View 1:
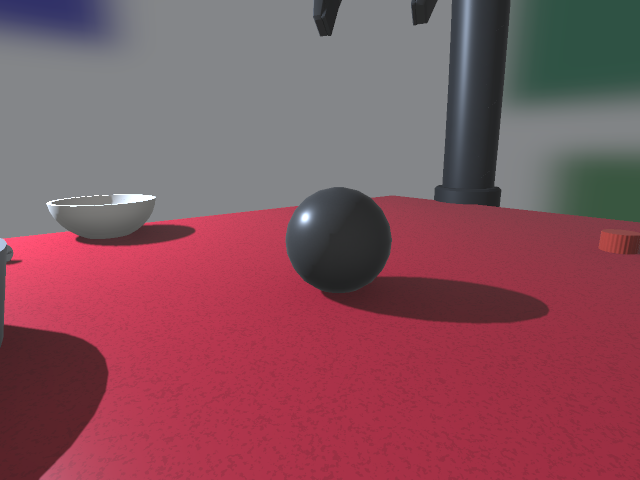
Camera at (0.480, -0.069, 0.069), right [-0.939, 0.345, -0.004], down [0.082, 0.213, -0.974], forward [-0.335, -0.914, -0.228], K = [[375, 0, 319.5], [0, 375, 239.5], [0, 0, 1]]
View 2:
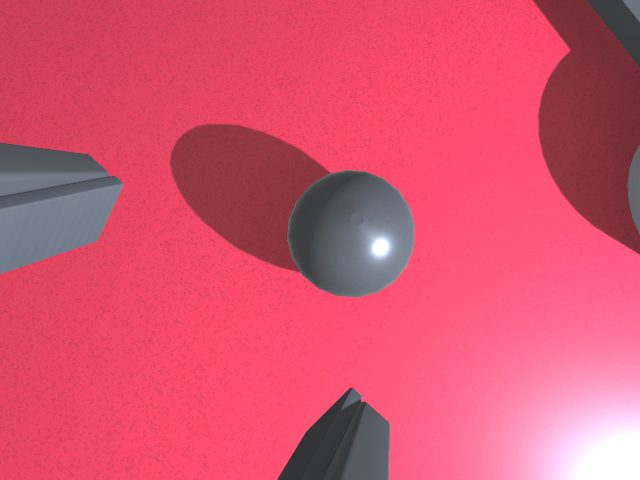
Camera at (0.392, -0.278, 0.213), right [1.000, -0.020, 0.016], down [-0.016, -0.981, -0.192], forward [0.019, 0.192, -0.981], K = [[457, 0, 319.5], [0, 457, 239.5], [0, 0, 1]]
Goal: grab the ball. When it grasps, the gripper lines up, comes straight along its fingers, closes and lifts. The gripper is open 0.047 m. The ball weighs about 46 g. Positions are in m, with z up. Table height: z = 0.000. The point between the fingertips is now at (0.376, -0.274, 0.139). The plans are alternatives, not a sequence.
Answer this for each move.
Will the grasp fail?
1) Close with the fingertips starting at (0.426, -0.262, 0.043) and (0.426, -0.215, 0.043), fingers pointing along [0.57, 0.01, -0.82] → Yes.
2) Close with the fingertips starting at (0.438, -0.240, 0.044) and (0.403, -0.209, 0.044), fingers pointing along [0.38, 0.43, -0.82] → Yes.
